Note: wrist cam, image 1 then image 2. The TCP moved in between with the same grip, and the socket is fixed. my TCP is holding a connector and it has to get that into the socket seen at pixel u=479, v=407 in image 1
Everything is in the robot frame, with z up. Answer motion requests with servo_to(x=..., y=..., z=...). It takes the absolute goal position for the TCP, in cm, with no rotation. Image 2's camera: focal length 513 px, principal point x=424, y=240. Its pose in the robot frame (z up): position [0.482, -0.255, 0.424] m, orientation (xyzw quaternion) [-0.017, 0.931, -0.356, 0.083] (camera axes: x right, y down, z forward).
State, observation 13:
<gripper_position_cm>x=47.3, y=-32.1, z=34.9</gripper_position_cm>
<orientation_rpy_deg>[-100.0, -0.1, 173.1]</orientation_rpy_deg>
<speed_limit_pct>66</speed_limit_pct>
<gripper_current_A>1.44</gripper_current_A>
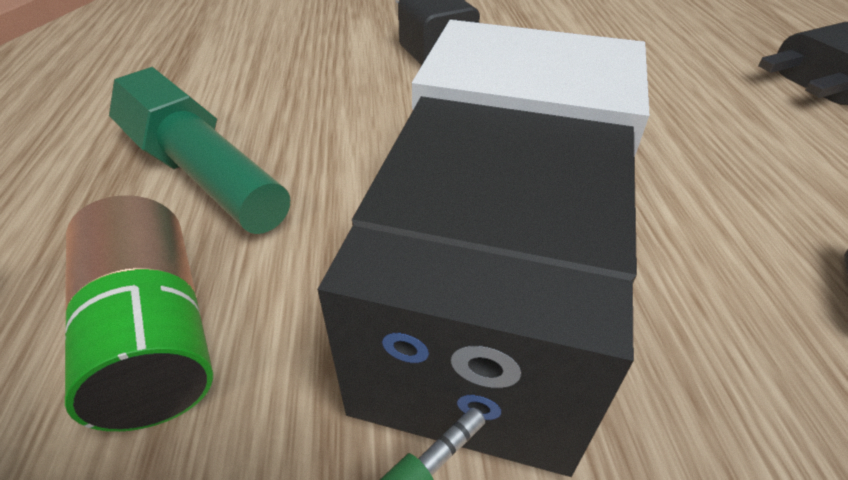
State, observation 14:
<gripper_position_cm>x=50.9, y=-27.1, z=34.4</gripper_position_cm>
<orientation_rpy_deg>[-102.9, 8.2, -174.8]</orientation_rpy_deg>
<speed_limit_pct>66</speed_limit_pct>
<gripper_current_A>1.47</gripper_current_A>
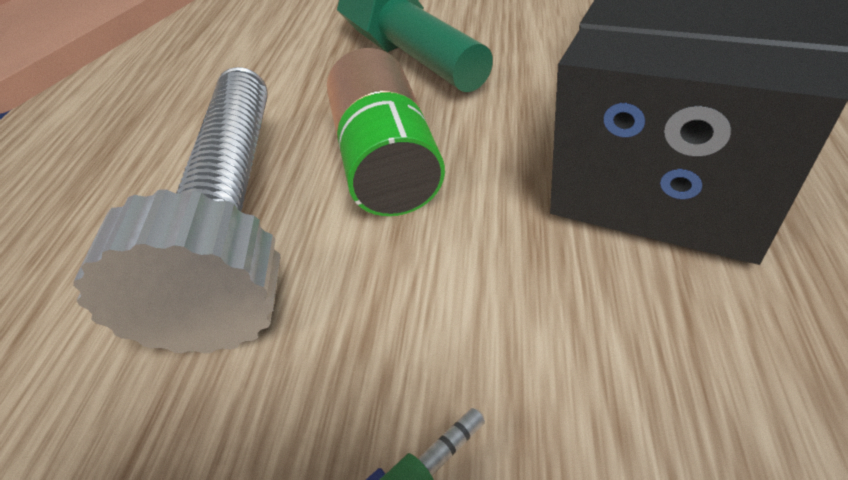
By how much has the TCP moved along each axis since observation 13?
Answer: x=3.6, y=5.0, z=-0.5
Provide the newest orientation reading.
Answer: [-102.9, 8.2, -174.8]
